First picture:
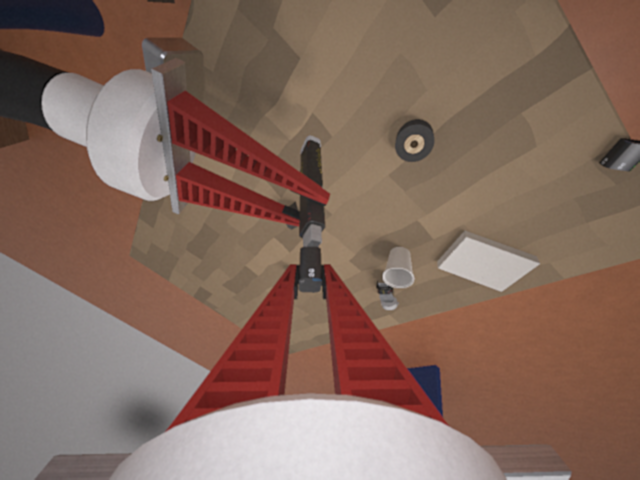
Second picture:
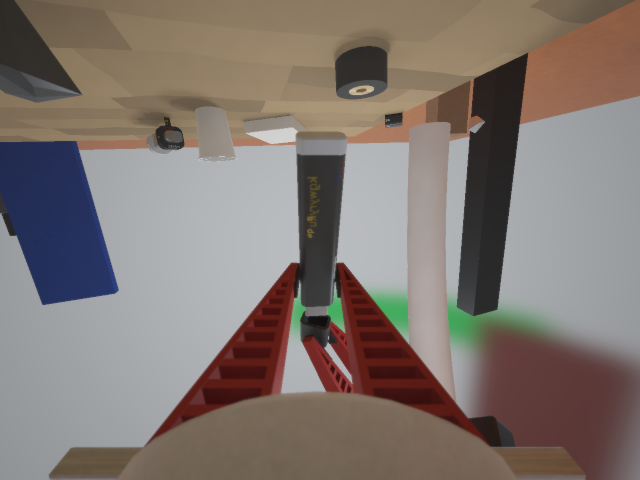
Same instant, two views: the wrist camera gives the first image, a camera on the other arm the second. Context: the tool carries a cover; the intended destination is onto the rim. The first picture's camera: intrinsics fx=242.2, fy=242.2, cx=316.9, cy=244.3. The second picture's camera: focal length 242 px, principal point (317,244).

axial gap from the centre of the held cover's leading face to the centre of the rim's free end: 7 mm
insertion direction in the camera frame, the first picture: [-0.03, -0.82, 0.57]

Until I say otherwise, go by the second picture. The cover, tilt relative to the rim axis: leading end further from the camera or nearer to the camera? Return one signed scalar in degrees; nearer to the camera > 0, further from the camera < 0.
-1
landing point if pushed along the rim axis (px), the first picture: (310,246)
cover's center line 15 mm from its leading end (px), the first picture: (310,274)
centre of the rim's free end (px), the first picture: (312,246)

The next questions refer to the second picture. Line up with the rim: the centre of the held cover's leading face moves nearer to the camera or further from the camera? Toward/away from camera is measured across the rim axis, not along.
further

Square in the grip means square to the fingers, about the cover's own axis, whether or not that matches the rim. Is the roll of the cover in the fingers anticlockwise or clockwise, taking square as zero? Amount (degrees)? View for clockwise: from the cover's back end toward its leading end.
1° clockwise
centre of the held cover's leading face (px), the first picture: (310,254)

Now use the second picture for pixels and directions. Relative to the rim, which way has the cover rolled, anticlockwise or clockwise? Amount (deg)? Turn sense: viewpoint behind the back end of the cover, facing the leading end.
22° anticlockwise

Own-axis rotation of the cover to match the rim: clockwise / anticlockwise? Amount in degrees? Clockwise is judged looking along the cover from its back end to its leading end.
22° clockwise
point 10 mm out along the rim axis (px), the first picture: (312,258)

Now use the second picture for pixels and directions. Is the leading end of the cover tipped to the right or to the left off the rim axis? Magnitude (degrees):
1° right

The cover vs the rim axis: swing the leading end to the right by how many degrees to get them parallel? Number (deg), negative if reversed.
-1
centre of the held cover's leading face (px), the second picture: (315,319)
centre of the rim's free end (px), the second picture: (316,311)
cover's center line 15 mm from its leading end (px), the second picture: (315,331)
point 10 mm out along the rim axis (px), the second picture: (316,319)
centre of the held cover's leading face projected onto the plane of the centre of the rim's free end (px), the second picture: (315,312)
